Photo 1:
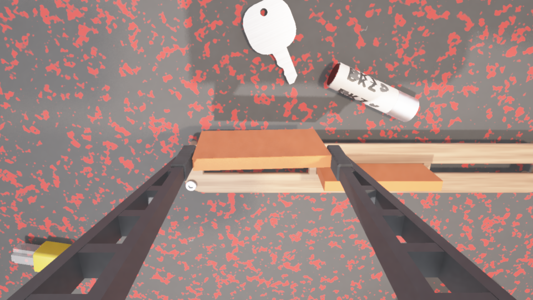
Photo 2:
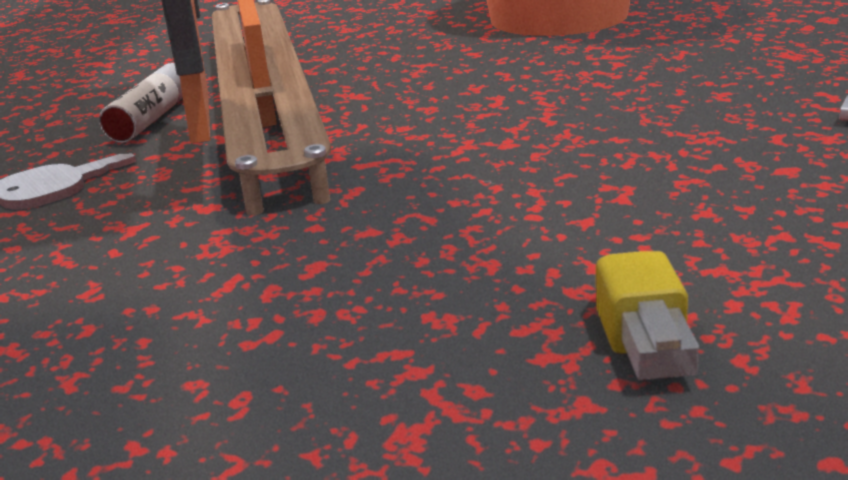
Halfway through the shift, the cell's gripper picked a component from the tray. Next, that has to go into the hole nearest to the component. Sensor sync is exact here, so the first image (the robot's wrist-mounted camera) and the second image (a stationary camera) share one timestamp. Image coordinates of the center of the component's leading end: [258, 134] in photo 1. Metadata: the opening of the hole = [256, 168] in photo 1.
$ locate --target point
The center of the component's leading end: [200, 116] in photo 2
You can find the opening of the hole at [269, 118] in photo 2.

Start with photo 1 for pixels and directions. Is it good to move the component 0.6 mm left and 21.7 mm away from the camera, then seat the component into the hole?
Not yet. Tilt the component's rear end 4° left, pivoting on its leading end. Then make that move, and guide it straight in.
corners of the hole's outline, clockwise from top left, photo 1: [202, 163], [309, 163], [308, 173], [203, 173]
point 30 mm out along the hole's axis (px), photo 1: [255, 193]
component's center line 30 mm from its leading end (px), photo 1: [261, 156]
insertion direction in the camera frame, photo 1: [-0.01, -0.34, 0.94]
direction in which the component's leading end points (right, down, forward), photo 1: [-0.07, -0.37, 0.93]
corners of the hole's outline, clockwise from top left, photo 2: [254, 92], [272, 89], [288, 149], [267, 152]
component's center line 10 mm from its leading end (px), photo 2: [195, 85]
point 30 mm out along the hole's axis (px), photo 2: [254, 26]
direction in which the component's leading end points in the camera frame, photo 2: [0.07, 0.92, 0.39]
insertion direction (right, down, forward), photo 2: [0.09, 0.89, 0.45]
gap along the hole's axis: 3.8 mm
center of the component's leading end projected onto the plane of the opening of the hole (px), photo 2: [202, 127]
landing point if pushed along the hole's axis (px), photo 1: [258, 132]
